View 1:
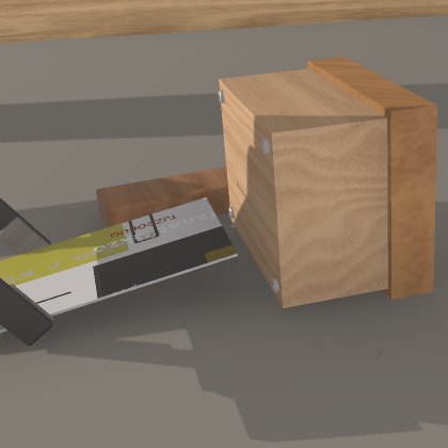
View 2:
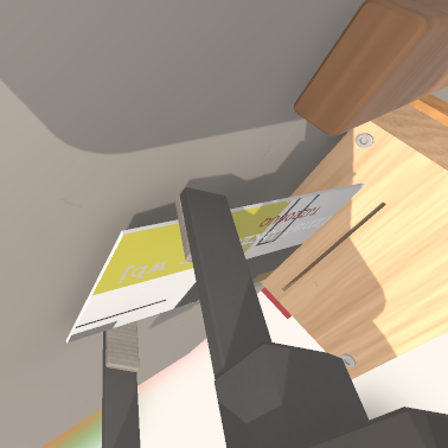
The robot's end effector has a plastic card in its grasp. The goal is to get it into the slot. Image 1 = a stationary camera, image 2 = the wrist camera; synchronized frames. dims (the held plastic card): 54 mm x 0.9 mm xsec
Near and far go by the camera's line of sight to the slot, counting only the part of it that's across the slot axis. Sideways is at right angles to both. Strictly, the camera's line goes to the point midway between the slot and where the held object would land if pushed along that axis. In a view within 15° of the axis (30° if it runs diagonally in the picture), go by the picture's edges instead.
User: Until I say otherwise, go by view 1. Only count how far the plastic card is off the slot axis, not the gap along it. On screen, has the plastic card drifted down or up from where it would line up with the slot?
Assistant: Down
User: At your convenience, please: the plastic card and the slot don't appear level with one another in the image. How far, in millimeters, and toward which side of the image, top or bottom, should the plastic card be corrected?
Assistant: Toward the top, 3.6 mm
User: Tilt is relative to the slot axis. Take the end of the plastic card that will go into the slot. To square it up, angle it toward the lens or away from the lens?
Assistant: Away from the lens
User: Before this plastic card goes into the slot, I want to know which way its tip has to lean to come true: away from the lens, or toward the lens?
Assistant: Away from the lens
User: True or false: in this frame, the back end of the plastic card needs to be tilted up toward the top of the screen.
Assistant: True
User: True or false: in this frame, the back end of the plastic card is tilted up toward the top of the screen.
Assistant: False
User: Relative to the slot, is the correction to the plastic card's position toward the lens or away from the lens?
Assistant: Toward the lens
